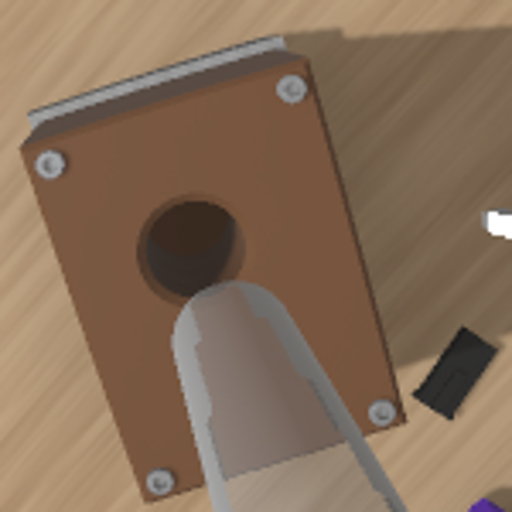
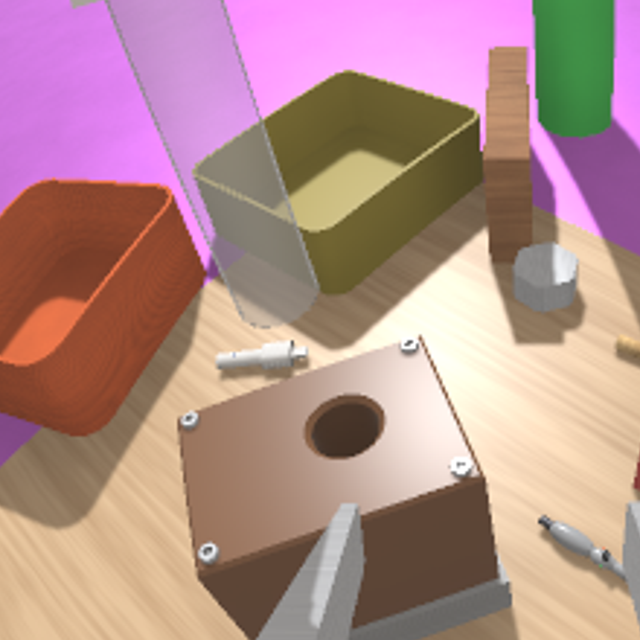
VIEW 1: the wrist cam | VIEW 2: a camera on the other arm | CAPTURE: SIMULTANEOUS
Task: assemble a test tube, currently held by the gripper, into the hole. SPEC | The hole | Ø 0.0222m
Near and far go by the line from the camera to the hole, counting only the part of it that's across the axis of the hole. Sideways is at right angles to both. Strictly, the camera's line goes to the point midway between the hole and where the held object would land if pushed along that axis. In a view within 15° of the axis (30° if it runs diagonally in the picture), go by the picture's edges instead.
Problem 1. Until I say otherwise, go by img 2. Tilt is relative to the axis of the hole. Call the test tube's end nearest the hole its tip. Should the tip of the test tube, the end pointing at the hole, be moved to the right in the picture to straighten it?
No
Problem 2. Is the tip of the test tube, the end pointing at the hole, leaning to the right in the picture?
Yes
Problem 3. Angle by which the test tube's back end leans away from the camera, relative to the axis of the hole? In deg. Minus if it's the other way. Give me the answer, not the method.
-1.8
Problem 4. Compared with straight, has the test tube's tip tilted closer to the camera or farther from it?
Farther from the camera.
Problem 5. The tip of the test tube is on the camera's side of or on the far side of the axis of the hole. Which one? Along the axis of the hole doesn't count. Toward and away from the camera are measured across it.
camera's side
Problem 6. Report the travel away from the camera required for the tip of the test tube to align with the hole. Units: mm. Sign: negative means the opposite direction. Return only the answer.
2
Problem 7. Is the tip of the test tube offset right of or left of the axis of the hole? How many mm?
left, 5 mm
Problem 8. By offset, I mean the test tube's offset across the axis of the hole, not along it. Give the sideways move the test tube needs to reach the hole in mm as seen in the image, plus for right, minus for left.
+5 mm
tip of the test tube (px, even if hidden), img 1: (232, 338)
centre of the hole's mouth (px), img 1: (196, 251)
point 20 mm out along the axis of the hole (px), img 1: (201, 271)
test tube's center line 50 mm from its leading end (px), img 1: (277, 444)
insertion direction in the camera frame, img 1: [-0.10, -0.39, 0.92]
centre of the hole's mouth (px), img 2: (344, 425)
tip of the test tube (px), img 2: (279, 300)
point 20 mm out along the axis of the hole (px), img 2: (328, 382)
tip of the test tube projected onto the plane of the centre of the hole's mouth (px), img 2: (330, 436)
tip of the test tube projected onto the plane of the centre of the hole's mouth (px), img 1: (212, 270)
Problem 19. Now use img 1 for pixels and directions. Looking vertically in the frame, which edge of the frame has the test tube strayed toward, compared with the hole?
The bottom edge
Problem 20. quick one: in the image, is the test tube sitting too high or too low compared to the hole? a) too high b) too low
b
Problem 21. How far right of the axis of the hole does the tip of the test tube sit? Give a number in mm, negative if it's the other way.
3
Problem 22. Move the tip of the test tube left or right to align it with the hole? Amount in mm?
left, 3 mm
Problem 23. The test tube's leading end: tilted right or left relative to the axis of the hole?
left
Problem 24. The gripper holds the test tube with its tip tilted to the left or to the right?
The tip is tilted to the left.
